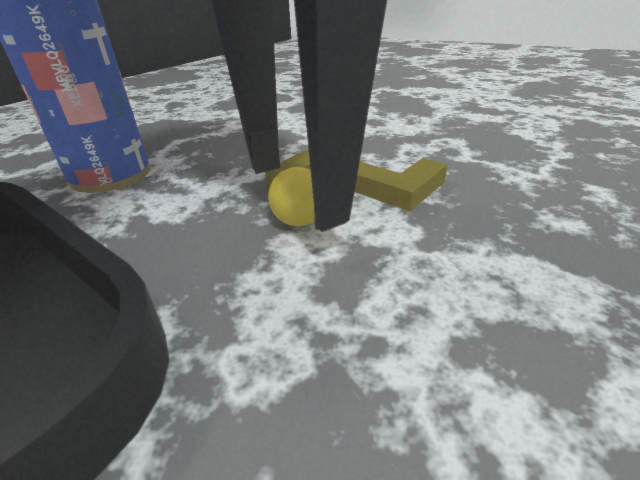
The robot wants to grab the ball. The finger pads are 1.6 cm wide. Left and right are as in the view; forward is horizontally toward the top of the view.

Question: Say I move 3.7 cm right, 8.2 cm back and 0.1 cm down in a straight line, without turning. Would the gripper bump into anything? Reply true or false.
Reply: true
